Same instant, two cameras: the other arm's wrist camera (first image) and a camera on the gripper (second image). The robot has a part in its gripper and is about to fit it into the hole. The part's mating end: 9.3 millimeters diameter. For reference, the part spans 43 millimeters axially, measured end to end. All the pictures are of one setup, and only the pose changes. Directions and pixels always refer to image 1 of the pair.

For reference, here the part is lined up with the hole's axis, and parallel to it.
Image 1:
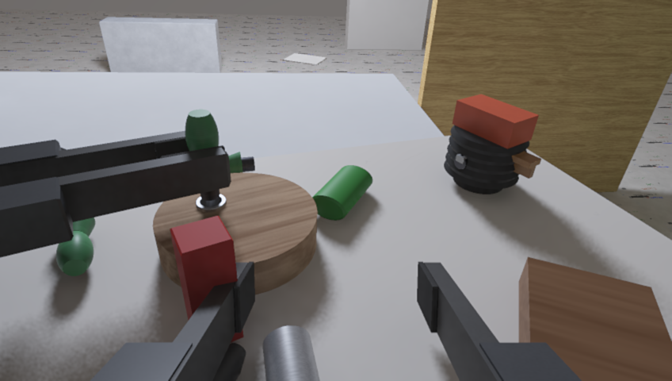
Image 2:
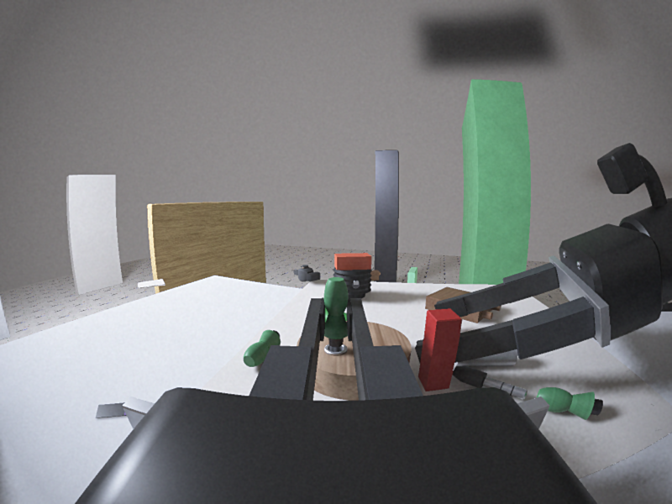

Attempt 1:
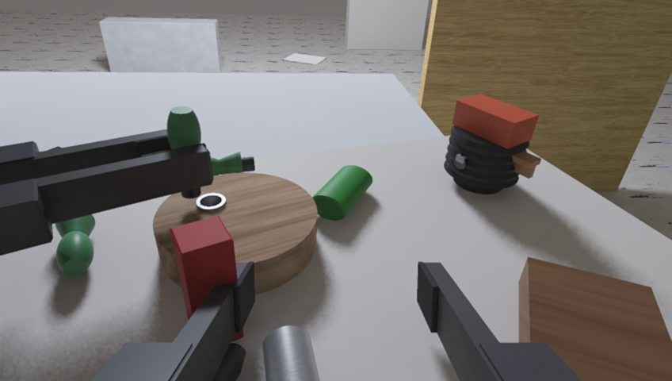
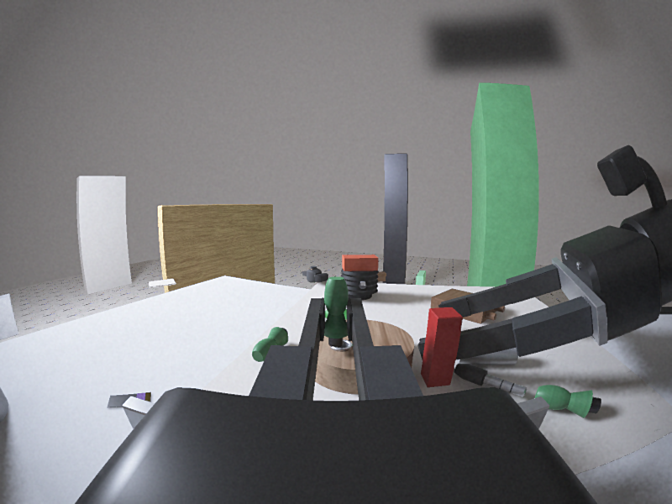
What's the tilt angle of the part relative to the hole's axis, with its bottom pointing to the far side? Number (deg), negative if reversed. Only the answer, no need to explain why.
0
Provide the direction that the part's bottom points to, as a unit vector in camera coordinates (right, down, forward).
[-0.08, 0.85, 0.51]
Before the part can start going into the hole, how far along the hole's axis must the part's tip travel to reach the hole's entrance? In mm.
4.1 mm

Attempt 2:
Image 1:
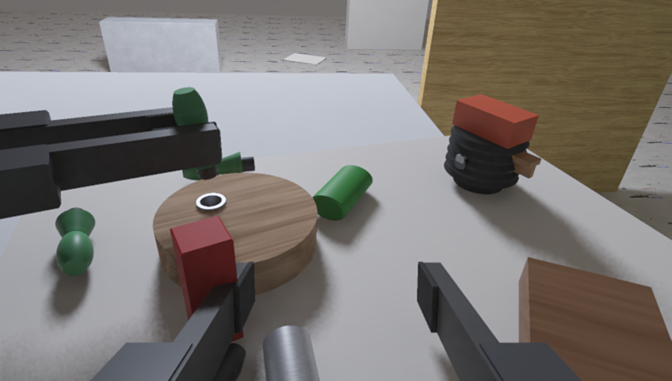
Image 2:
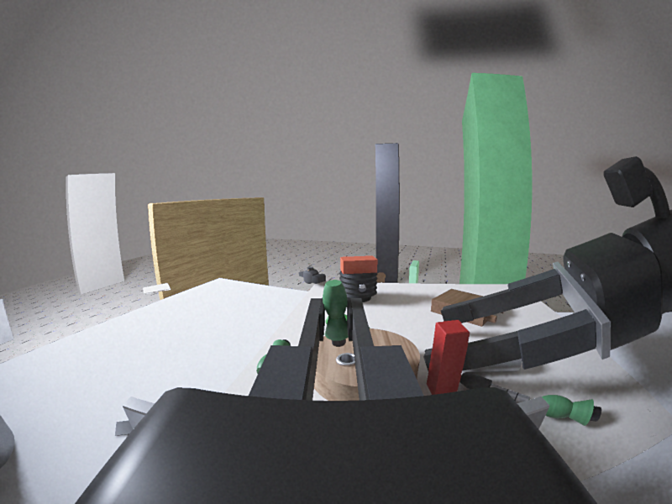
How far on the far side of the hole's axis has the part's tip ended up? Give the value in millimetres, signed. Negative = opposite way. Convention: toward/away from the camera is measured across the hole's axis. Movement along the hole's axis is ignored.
5.7
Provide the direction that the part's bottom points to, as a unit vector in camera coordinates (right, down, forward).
[0.09, 0.84, 0.53]
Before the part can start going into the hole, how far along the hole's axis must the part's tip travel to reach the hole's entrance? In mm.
11.2 mm
